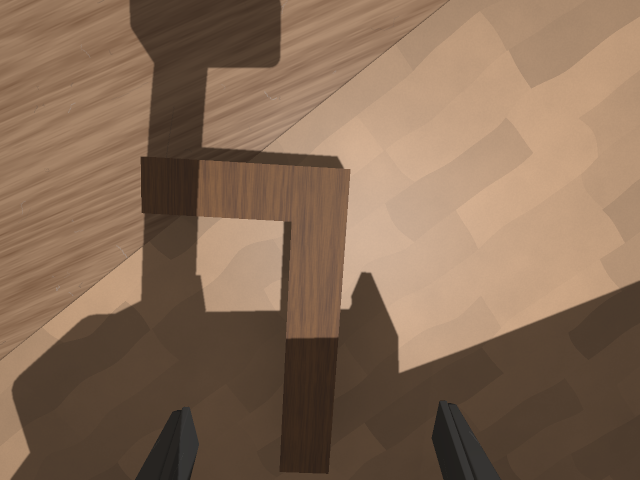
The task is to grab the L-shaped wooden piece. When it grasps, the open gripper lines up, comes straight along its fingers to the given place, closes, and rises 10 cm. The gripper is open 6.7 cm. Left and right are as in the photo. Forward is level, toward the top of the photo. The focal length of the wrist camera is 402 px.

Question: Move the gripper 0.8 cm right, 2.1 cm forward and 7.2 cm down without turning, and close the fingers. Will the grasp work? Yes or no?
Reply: Yes

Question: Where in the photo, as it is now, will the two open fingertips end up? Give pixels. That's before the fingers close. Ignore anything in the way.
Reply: [256, 280] and [405, 278]
